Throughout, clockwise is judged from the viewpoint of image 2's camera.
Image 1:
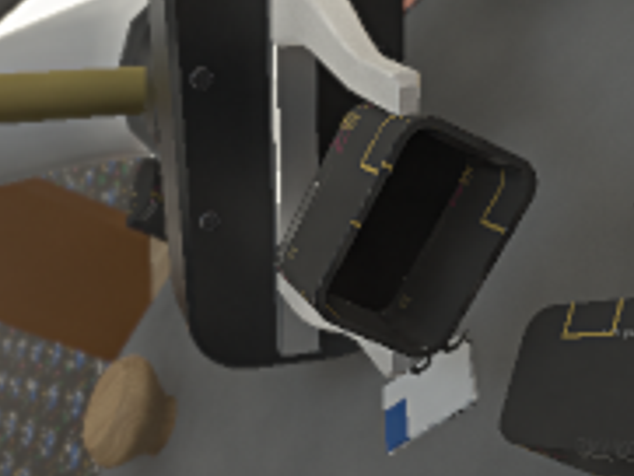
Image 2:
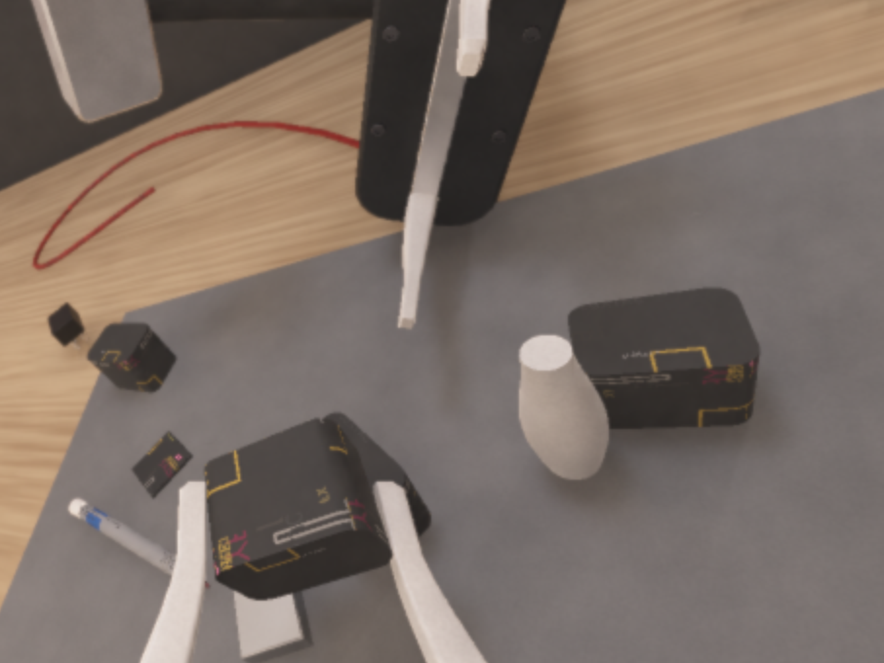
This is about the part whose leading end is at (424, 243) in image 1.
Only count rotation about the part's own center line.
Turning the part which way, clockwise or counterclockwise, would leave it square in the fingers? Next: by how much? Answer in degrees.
30.8° clockwise
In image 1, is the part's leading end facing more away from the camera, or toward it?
Toward
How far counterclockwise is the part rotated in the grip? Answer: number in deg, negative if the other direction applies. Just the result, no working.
30.8
